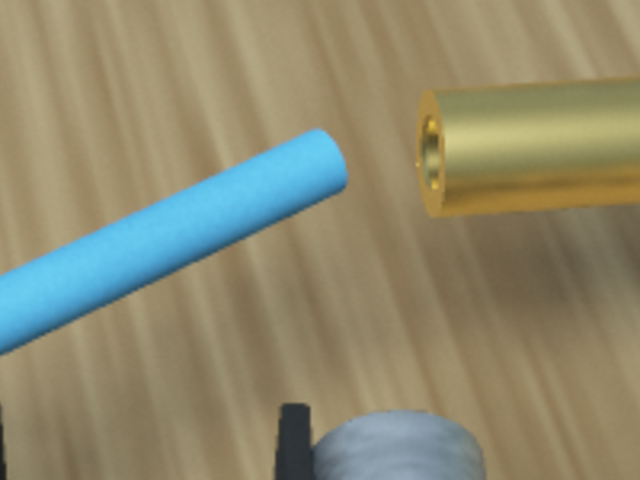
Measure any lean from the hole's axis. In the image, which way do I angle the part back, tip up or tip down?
Tip down
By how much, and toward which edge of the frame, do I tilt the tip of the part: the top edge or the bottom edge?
19° toward the bottom edge
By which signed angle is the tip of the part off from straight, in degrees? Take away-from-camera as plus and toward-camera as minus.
+18°
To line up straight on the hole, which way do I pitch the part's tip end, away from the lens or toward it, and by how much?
Toward the lens, 18°
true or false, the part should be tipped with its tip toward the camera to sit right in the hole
true
